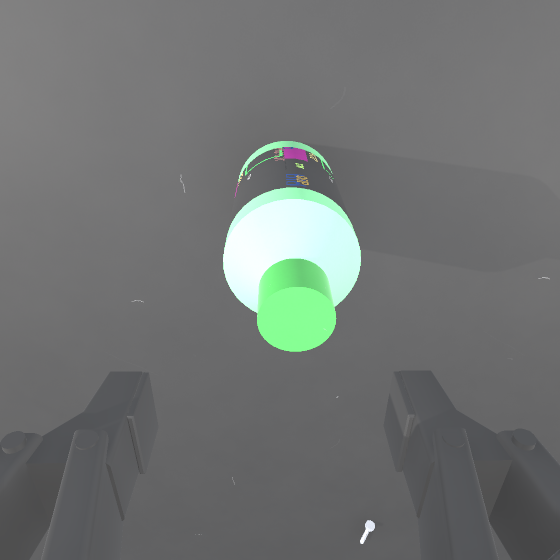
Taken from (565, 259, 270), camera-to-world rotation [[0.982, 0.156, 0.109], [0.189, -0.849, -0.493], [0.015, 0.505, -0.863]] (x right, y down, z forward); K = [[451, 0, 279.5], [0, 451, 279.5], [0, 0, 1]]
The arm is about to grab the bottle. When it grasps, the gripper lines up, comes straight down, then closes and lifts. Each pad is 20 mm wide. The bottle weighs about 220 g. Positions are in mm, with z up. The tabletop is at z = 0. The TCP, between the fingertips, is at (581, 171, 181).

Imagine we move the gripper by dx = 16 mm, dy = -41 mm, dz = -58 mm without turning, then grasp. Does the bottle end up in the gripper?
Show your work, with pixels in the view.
Open fingertips: (217, 374) and (364, 373)
Their height above the table: 123 mm
Way in: clear.
Between the pads: nothing. They close 16 mm to the side of it.
Answer: No.

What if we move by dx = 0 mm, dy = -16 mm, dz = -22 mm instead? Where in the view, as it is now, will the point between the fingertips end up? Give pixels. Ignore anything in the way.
(262, 385)

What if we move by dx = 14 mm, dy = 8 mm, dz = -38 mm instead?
(317, 306)

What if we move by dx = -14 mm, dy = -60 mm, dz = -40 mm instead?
(210, 428)

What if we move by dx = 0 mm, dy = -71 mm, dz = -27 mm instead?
(239, 478)

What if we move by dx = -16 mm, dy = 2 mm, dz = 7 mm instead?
(209, 404)

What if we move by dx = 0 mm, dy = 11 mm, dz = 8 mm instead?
(279, 391)

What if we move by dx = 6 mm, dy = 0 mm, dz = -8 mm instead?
(291, 381)
